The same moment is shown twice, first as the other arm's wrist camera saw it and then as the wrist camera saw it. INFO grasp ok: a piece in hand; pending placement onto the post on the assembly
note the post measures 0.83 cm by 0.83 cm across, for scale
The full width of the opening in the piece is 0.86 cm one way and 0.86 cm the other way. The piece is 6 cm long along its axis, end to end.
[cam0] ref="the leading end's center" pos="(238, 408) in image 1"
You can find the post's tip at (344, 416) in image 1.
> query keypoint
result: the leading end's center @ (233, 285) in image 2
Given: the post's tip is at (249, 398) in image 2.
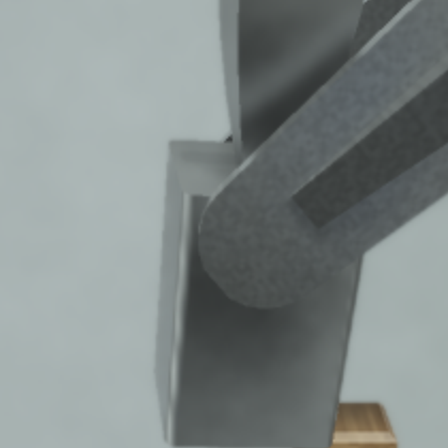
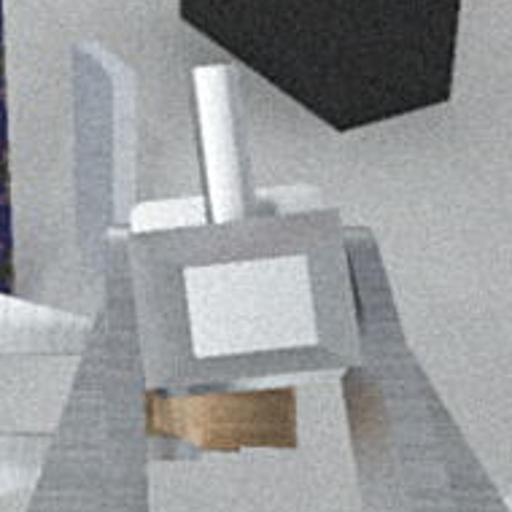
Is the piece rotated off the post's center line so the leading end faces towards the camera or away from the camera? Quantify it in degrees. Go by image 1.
Away, 6°

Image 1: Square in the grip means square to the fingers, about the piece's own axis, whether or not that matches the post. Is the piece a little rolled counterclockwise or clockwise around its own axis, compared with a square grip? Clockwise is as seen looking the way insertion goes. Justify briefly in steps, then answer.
Across its leading end, its midline runs from (158, 407) to (317, 410)
Square in the fingers, that would run from (158, 402) to (319, 414)
So it's rolled about 7° counterclockwise
Answer: Counterclockwise

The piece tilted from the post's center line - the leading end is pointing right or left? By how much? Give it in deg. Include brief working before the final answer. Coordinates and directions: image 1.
Leading end at (238, 408)
30 mm back along its center line: (279, 49)
If it were straight, that would be at (243, 41)
The difference has a component of 37.7 px right
At about 13.47 px/mm, that's 37.7 / 13.47 = 2.8 mm
Its tail end leans asin(2.8 / 30) = 5° that way, so its leading end points left
Answer: Left, 5°

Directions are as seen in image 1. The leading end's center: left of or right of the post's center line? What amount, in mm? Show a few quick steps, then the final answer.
Leading end at (238, 408), post at (344, 416)
Gap along the axis ≈ 1.3 mm
Pushed straight on, it lands at (238, 422)
Its miss has a component of 105.8 px left
Scale that way ≈ 11.27 px/mm
Offset = 105.8 / 11.27 = 9.4 mm
Answer: Left, 9.4 mm

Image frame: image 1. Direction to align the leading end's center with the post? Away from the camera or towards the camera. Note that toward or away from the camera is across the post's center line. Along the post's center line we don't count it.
Away

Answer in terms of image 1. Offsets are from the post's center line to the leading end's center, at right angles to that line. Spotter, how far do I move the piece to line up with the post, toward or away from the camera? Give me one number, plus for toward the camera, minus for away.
-2.2 mm

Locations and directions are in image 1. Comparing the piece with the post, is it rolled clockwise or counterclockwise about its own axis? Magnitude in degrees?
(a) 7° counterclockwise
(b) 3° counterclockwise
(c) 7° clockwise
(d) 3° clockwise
a

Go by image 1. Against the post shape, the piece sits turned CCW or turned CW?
CCW
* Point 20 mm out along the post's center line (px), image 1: (358, 190)
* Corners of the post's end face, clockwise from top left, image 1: (303, 401), (377, 401), (388, 431), (309, 431)
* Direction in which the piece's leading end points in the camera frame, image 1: [-0.08, 0.84, 0.53]
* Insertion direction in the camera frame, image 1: [0.00, 0.90, 0.44]
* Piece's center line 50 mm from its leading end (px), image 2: (245, 300)
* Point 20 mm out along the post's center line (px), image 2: (285, 400)
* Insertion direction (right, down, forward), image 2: [-0.01, 0.27, 0.96]
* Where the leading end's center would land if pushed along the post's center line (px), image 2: (231, 287)
